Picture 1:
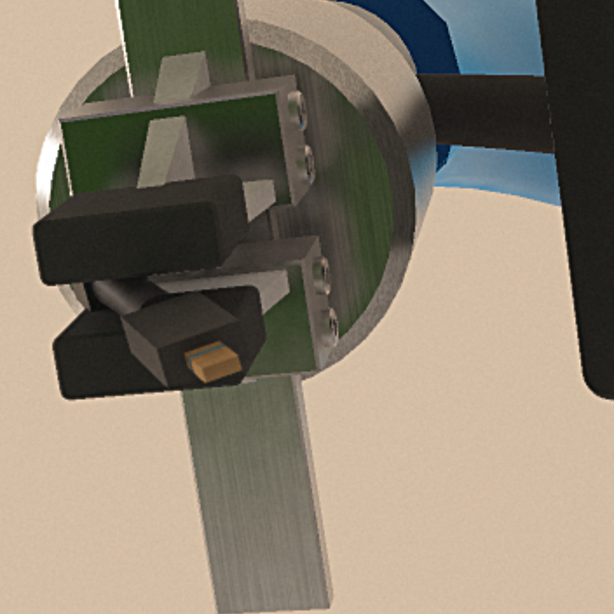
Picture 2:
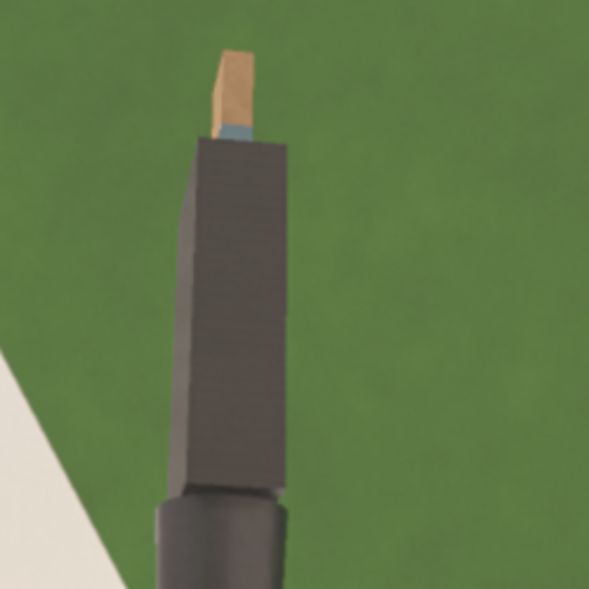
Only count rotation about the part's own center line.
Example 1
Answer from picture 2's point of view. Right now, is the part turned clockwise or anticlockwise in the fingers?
clockwise
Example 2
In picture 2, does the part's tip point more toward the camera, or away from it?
away
